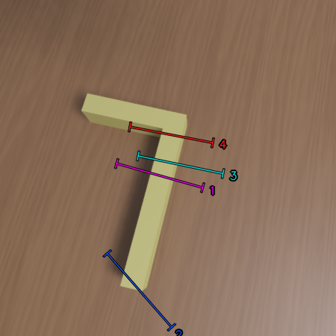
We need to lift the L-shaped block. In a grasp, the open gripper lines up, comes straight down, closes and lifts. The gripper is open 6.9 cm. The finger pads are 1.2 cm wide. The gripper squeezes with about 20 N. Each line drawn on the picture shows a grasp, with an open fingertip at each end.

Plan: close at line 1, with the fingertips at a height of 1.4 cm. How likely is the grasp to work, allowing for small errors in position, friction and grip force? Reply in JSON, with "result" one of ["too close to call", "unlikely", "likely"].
{"result": "likely"}
